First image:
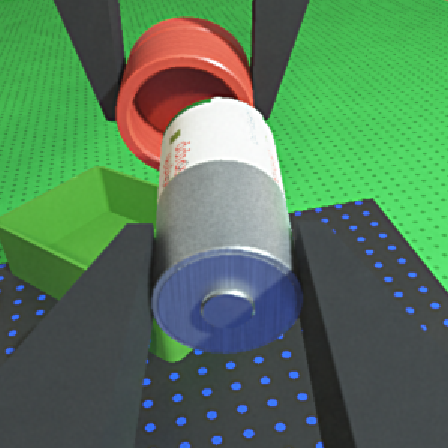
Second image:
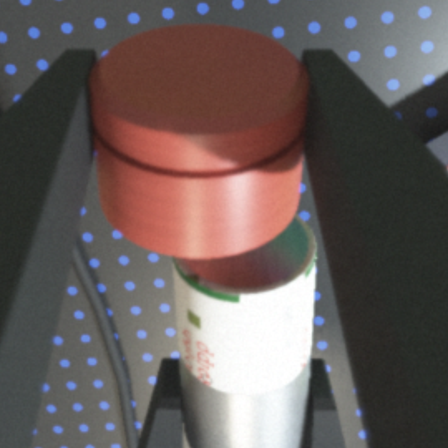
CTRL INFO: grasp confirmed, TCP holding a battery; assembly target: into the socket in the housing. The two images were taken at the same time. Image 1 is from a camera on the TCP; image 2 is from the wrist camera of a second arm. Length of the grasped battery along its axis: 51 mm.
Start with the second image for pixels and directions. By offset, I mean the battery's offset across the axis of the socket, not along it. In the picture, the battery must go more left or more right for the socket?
More left

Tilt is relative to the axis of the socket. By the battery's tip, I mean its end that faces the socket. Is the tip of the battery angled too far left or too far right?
Too far left

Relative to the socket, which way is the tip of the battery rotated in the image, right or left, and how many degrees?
Left, 2 degrees

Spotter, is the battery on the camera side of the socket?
No

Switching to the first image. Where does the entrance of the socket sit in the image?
x=185, y=120

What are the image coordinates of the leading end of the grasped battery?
x=217, y=148

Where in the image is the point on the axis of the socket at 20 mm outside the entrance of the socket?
x=181, y=167

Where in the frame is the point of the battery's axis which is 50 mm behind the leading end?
x=227, y=305

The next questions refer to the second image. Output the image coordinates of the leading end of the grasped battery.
x=243, y=240

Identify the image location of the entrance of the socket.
x=199, y=188

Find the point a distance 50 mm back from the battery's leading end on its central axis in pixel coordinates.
x=244, y=421

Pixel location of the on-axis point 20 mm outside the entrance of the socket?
x=199, y=274

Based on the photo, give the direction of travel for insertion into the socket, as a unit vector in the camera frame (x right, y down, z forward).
[0.00, -0.88, -0.47]

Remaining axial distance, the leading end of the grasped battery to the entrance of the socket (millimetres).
12 mm

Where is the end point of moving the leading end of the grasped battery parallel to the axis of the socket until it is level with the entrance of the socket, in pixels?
x=245, y=187

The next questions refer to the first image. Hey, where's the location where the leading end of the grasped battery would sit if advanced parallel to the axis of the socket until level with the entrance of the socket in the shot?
x=217, y=121
